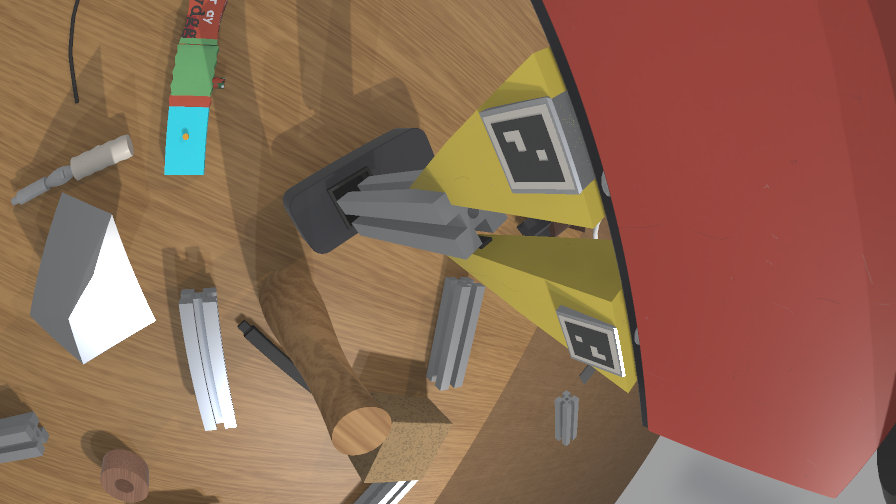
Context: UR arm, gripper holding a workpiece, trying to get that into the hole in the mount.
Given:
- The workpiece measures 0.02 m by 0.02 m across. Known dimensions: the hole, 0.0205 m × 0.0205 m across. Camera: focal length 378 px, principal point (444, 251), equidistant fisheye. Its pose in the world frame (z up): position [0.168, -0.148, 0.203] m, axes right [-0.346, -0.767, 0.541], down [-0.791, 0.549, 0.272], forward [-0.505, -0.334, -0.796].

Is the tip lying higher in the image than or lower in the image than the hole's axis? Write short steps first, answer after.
Tip at (364, 205), hole at (358, 198)
Gap along the axis ≈ 11.3 mm
Pushed straight in, it lands at (356, 202)
Its miss has a component of 4.1 px down in the image
Scale that way ≈ 2.01 px/mm
Offset = 4.1 / 2.01 = 2.0 mm
Answer: lower
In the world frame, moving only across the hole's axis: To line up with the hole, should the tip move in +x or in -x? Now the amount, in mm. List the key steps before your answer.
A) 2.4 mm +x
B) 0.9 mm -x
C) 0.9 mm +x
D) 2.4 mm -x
Move down in the image ≈ -2.0 mm, along [-0.59, 0.81, 0.00]
Move away from the camera ≈ 0.3 mm, along [-0.81, -0.59, 0.00]
x: -2.0 × -0.59 + 0.3 × -0.81 = 0.9 mm
Answer: C
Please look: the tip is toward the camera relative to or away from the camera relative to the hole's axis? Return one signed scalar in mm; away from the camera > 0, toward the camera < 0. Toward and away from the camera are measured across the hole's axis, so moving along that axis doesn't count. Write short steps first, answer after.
Tip at (364, 205), hole at (358, 198)
Gap along the axis ≈ 11.3 mm
Pushed straight in, it lands at (356, 202)
Its miss has a component of 0.6 px toward the camera
Scale that way ≈ 1.84 px/mm
Offset = 0.6 / 1.84 = 0.3 mm
Answer: -0.3
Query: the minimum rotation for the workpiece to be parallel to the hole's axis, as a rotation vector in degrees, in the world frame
[-5, -7, 0]
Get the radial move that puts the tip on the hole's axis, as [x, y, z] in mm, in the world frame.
[0.9, -1.8, 0.0]
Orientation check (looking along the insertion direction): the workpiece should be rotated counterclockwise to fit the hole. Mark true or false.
False
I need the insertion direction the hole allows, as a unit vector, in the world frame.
[0.00, 0.00, -1.00]
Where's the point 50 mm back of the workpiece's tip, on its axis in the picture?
(418, 208)
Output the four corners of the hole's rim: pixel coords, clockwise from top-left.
(332, 191), (367, 170), (383, 205), (350, 226)
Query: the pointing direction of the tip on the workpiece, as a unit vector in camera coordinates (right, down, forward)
[-0.57, -0.12, 0.81]
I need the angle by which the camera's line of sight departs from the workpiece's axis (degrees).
22°
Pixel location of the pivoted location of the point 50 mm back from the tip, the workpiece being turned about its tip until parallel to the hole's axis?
(414, 229)
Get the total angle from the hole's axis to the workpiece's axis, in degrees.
9°
